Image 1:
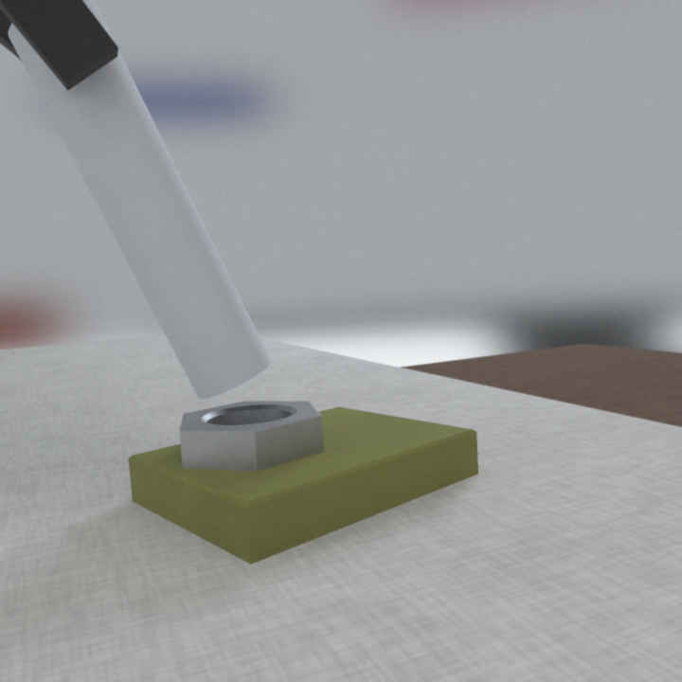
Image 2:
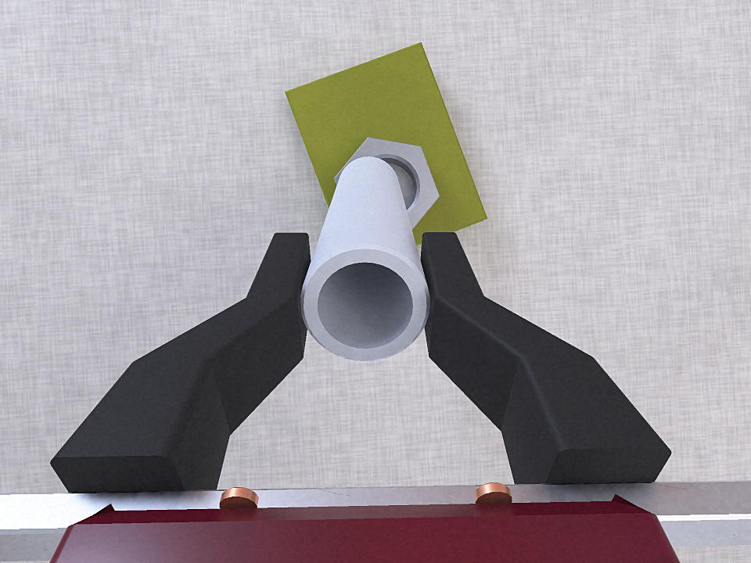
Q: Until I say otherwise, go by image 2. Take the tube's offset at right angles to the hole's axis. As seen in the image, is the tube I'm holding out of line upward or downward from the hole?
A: downward
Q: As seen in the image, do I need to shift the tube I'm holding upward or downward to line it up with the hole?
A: upward
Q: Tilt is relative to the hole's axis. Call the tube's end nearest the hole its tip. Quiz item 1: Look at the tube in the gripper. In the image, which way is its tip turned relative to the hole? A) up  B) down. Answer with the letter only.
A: A
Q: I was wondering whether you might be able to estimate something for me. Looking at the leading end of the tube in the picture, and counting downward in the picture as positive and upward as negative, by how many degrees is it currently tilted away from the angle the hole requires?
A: -22.0°
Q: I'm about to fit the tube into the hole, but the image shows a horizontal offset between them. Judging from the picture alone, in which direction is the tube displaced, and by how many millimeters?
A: Left, 9.4 mm.
